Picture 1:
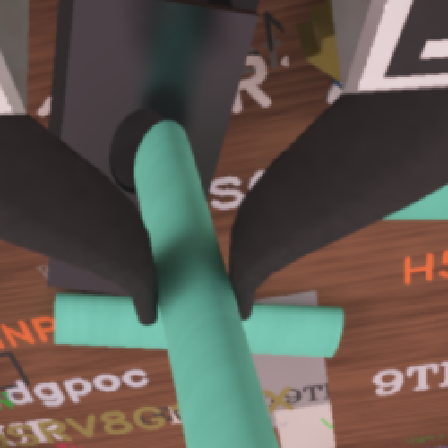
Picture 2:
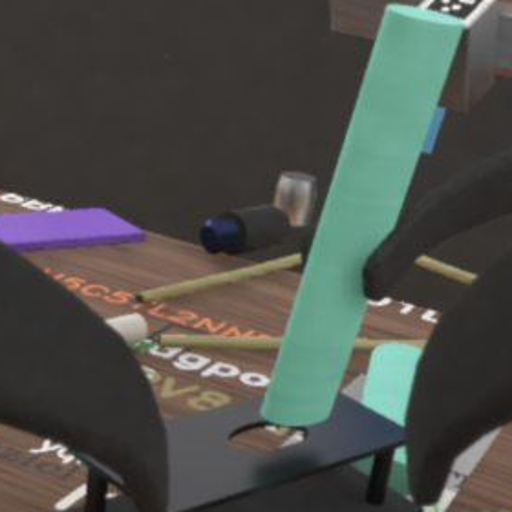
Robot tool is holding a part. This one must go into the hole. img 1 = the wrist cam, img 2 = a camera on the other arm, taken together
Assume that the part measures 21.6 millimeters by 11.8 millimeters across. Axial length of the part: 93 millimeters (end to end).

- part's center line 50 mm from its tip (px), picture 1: [202, 333]
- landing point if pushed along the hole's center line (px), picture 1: [161, 143]
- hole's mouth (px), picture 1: [140, 152]
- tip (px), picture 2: [296, 411]
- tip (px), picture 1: [161, 164]
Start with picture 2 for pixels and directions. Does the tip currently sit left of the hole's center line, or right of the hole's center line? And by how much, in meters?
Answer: right, 0.005 m
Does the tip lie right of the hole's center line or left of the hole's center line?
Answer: right
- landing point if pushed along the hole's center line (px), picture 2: [291, 439]
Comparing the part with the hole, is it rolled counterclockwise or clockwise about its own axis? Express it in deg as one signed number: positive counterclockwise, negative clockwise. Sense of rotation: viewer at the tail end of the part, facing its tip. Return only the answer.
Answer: 2
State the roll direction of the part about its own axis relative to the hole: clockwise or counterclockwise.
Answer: counterclockwise
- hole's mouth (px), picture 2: [269, 435]
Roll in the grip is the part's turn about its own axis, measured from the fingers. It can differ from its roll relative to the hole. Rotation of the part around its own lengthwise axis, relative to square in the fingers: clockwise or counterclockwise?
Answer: clockwise
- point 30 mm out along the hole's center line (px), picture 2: [288, 319]
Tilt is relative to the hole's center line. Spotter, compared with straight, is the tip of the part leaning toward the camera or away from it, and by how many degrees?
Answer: Away from the camera, 2°
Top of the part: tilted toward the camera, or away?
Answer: Toward
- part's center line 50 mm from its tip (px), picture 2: [360, 215]
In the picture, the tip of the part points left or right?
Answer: left
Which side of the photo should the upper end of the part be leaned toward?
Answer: The left.
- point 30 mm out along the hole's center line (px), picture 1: [138, 243]
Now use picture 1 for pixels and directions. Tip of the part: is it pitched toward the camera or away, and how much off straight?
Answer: Away, 2°
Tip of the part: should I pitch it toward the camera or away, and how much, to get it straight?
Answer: Toward, 2°
